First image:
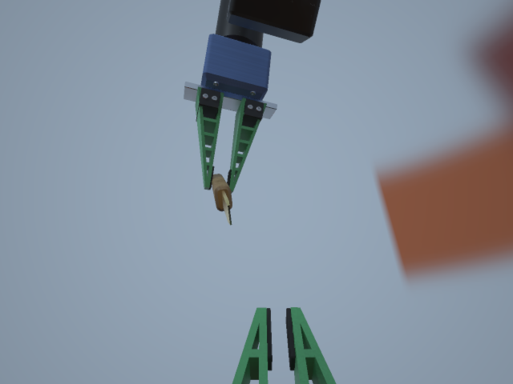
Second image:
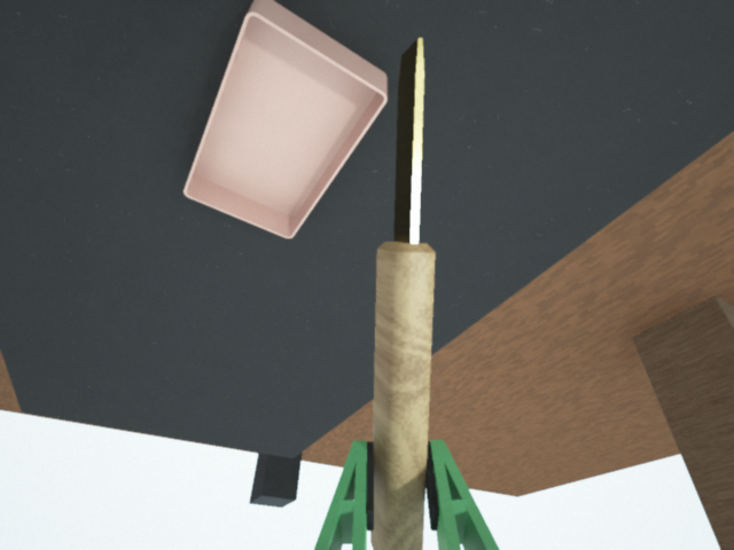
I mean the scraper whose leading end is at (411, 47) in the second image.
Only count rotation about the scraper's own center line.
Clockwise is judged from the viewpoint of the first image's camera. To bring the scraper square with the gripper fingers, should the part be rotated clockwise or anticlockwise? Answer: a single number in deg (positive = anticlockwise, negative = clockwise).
-17.4
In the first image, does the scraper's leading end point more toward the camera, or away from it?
toward
